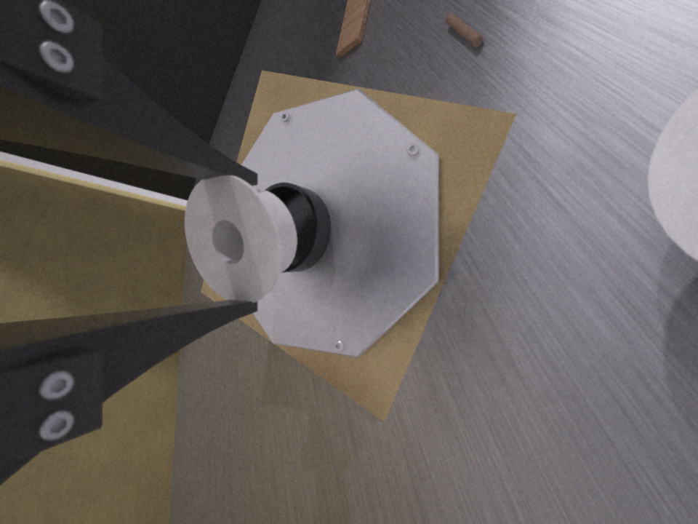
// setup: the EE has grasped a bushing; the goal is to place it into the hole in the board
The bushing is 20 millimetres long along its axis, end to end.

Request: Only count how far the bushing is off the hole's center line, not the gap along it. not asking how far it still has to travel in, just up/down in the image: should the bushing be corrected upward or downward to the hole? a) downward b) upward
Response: b
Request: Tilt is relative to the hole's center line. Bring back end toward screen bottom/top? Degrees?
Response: Toward screen top, 15°
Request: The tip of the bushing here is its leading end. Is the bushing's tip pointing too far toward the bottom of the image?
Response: No
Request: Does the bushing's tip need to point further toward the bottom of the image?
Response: Yes
